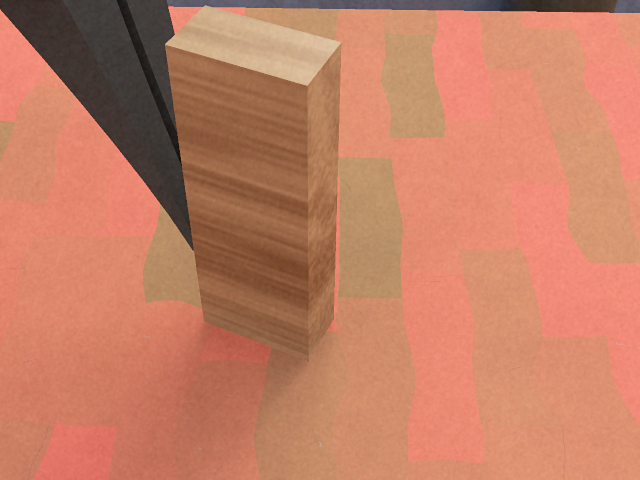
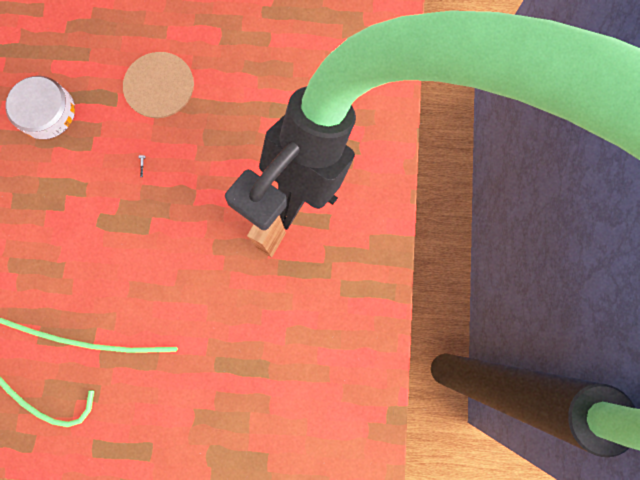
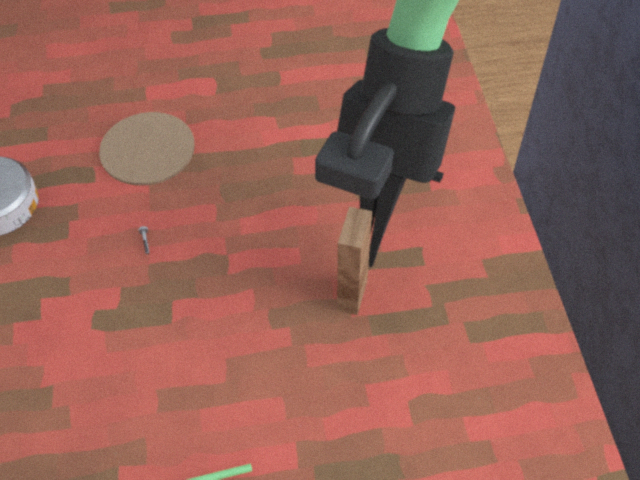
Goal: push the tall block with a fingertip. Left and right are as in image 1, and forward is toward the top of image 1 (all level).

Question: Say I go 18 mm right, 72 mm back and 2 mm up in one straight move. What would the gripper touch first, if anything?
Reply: The tall block
